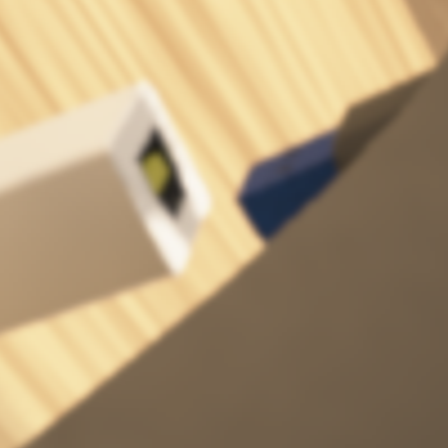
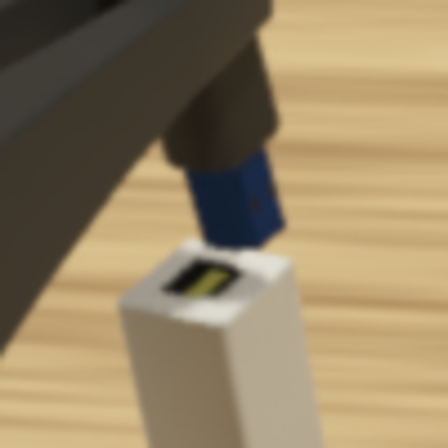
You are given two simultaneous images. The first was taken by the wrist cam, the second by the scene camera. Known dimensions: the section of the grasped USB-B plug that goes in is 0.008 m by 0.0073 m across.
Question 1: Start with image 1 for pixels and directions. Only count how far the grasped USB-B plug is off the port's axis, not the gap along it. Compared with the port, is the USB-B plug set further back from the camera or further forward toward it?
Further back

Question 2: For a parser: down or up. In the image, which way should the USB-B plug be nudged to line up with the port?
up

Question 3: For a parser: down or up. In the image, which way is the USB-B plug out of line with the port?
down
